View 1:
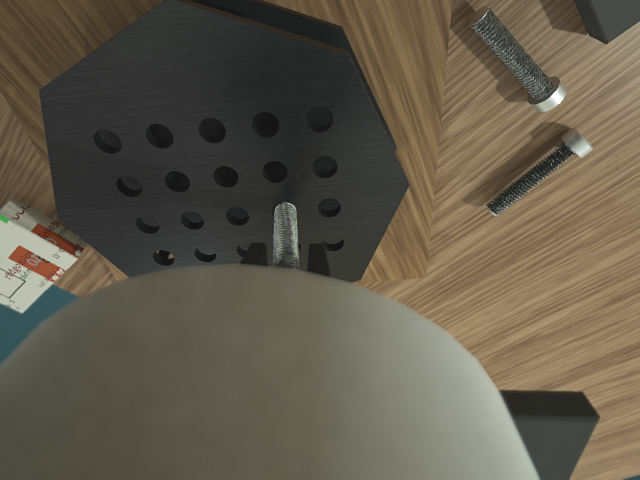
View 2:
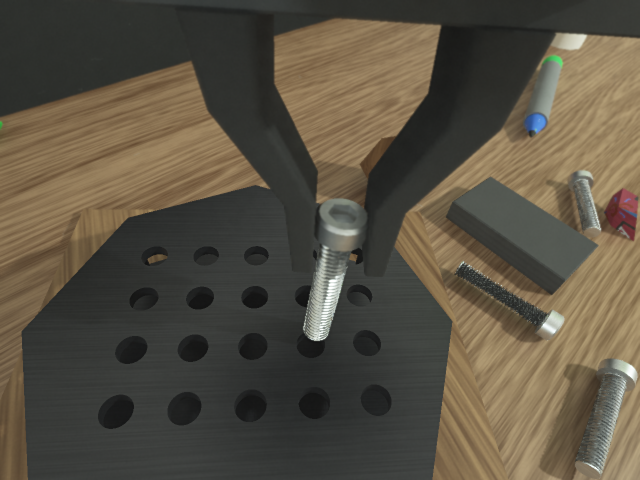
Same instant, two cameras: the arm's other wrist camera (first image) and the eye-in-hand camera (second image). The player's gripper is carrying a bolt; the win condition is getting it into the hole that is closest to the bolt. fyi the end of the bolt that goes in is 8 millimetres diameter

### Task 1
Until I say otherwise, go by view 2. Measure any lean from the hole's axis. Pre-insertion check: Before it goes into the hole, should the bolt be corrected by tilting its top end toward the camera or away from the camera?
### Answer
Its top end should be tilted 5° toward the camera.

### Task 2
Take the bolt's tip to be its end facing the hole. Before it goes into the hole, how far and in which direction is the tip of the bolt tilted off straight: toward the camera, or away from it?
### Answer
5° toward the camera

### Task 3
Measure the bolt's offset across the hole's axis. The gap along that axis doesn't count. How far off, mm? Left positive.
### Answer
-1 mm

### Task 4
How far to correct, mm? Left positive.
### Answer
1 mm

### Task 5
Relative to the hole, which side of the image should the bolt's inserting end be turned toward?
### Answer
Right

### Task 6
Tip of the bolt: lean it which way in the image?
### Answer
Right

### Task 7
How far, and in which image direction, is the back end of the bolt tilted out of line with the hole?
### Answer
3° to the right

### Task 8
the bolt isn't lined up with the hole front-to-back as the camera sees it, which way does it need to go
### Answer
forward, toward the camera

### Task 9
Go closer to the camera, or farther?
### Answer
Closer.

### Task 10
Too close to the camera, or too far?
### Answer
Too far.
